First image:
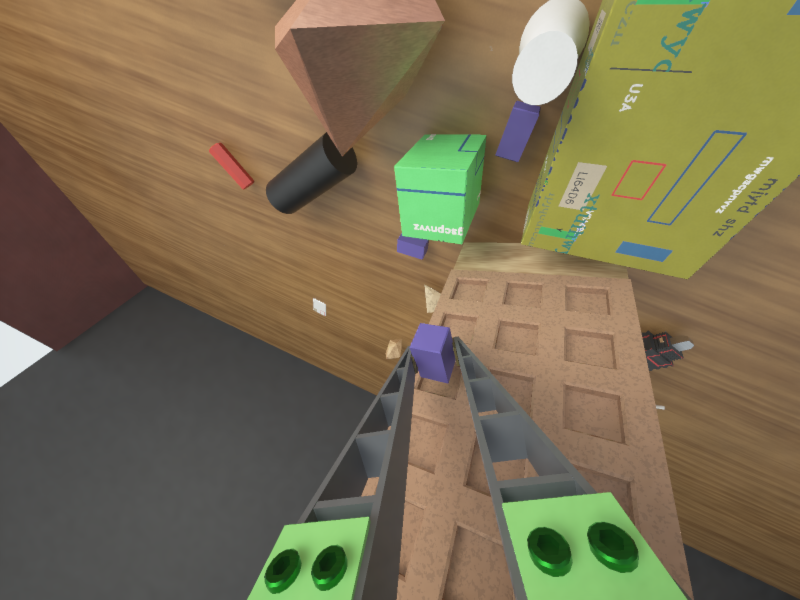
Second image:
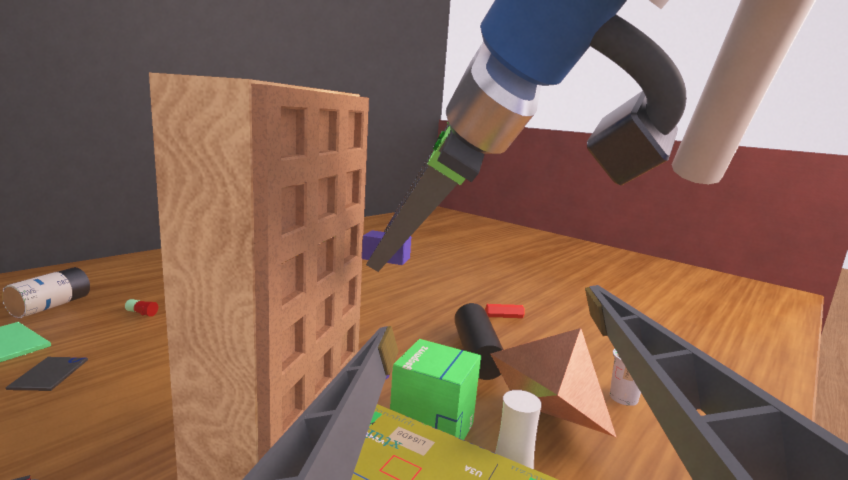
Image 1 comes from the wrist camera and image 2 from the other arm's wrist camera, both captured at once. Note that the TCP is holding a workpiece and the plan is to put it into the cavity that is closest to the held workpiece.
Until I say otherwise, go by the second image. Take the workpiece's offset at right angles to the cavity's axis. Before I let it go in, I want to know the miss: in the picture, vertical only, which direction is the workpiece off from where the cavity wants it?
Up

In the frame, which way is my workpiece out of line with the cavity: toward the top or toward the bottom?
top

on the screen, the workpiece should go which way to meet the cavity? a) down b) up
a

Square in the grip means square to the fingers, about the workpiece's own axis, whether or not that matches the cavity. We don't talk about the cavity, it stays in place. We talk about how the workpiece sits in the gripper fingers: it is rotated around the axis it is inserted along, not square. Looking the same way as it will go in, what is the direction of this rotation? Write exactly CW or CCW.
CW

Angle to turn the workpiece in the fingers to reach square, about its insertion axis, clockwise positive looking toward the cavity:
-25°

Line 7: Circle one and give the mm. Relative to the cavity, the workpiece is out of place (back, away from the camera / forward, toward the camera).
Forward, toward the camera, 1.4 mm

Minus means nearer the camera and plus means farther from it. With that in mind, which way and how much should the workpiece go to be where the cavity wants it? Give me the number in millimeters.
+1.4 mm

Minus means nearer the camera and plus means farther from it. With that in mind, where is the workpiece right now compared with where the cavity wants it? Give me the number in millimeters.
-1.4 mm
